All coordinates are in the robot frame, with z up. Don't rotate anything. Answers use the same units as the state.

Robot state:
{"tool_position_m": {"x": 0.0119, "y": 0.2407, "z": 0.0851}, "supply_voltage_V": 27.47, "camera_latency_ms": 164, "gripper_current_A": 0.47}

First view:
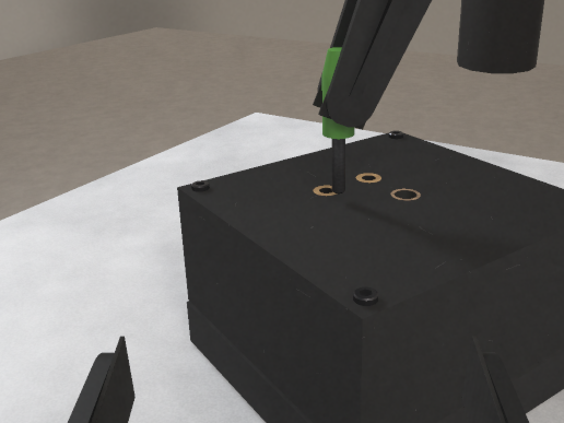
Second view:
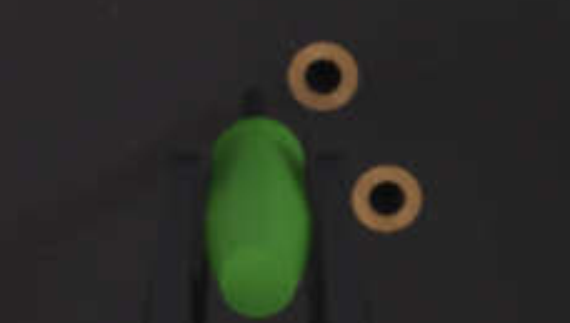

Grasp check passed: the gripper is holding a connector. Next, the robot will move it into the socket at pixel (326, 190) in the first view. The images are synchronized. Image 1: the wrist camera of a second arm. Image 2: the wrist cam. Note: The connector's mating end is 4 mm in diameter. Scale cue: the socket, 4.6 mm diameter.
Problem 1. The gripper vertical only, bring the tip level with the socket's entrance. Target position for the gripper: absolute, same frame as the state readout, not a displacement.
{"x": 0.0119, "y": 0.2407, "z": 0.0824}
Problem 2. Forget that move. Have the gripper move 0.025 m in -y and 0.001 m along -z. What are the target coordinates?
{"x": 0.0119, "y": 0.2157, "z": 0.0841}
